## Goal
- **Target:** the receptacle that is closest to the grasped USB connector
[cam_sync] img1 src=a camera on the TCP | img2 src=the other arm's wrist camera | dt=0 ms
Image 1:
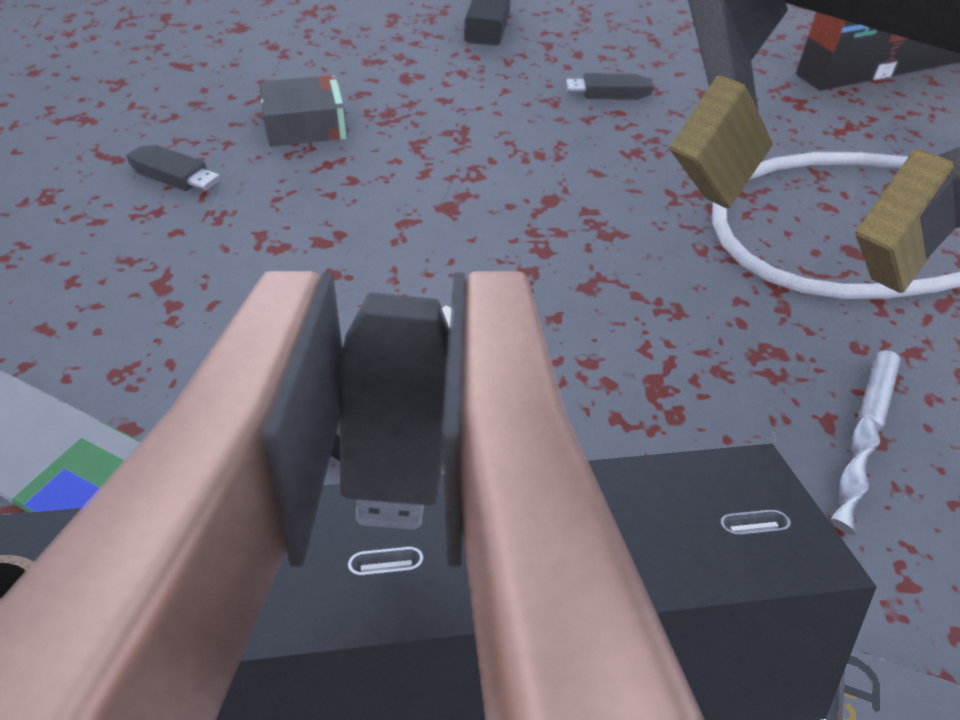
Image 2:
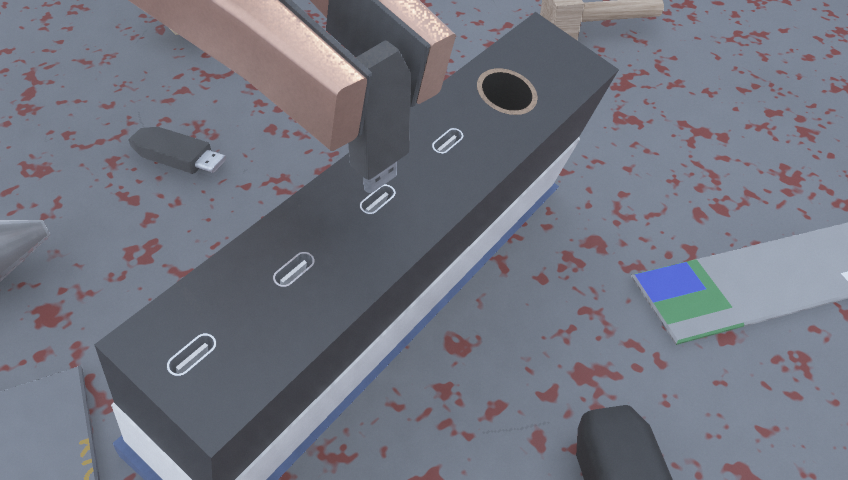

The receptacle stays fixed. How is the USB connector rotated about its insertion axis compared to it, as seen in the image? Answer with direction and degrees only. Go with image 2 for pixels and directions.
clockwise 8 degrees

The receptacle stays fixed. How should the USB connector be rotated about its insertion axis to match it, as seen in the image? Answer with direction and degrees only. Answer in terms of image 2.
counterclockwise 8 degrees

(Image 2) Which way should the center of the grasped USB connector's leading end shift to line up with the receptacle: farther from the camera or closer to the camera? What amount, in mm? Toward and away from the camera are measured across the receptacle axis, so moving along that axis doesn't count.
Farther, 1 mm

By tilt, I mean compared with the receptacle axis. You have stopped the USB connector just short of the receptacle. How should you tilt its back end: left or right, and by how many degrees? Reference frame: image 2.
Right, 11°

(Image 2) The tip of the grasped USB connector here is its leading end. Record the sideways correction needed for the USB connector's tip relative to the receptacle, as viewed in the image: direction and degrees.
Left, 11°

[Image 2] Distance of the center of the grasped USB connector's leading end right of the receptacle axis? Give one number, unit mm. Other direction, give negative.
0
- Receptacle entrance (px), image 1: (385,560)
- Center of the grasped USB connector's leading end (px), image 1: (388,520)
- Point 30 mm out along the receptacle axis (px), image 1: (365,369)
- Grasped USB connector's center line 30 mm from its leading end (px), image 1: (400,337)
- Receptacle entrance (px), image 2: (377,199)
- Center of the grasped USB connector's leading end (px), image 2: (380,181)
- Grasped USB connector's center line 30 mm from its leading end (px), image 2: (377,71)
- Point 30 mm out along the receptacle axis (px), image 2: (405,102)
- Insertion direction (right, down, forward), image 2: [-0.22, 0.55, 0.81]
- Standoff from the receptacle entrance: 7 mm
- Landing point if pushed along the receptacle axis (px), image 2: (375,201)
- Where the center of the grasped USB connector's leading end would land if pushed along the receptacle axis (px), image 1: (392,560)
